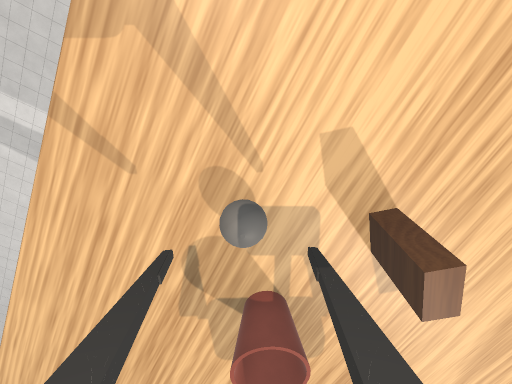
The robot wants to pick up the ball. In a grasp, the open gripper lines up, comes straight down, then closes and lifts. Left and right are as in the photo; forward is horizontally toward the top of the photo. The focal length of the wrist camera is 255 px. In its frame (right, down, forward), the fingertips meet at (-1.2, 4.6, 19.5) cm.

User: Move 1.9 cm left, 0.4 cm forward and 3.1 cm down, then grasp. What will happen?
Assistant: It's held firmly, and lifts cleanly.
